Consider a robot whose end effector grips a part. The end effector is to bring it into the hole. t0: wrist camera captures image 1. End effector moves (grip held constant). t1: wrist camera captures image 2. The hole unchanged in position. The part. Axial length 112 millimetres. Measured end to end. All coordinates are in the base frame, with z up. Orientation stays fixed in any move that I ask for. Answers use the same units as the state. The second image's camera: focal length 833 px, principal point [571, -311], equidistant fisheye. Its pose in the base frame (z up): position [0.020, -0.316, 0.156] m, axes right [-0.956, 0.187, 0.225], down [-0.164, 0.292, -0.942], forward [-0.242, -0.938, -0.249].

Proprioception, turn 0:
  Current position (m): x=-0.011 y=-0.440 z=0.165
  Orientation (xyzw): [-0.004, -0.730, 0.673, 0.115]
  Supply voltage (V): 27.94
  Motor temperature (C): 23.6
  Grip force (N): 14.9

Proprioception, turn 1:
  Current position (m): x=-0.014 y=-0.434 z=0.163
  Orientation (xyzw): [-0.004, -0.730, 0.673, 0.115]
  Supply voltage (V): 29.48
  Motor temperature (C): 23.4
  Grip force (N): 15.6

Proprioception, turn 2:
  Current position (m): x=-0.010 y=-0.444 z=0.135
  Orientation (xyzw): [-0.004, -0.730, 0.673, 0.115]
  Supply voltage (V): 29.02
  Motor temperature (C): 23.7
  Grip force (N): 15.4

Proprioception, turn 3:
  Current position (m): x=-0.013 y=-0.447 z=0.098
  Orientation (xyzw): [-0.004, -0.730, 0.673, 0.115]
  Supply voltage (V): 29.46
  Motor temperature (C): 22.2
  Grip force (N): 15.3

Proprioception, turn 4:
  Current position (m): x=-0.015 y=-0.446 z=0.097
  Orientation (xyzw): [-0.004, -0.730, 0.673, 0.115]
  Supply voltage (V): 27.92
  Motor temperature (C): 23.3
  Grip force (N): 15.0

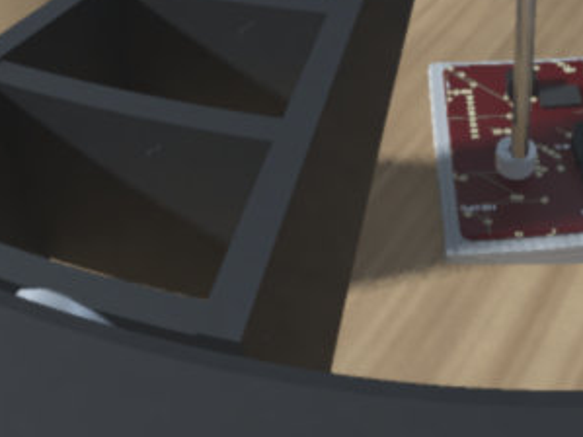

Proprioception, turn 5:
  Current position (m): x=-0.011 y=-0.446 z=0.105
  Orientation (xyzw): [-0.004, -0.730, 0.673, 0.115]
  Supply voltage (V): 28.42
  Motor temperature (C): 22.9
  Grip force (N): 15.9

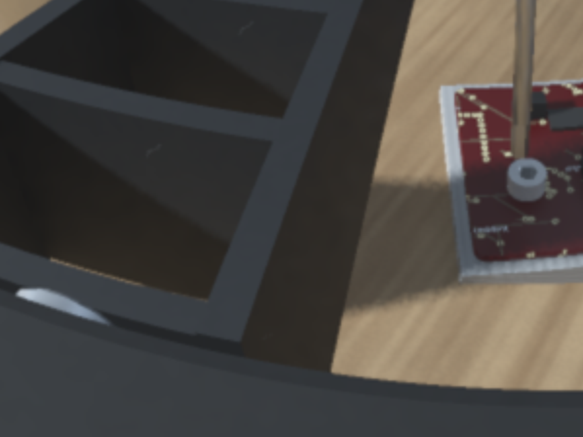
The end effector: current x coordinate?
-0.011

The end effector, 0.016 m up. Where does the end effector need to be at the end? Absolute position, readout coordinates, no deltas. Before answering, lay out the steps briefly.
Now at x=-0.011 y=-0.446 z=0.105
Move by x=0.000 y=0.000 z=0.016
x: -0.011 + 0.000 = -0.011
y: -0.446 + 0.000 = -0.446
z: 0.105 + 0.016 = 0.121
=> x=-0.011 y=-0.446 z=0.121

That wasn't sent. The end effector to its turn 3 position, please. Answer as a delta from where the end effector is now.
x=-0.002 y=-0.001 z=-0.007
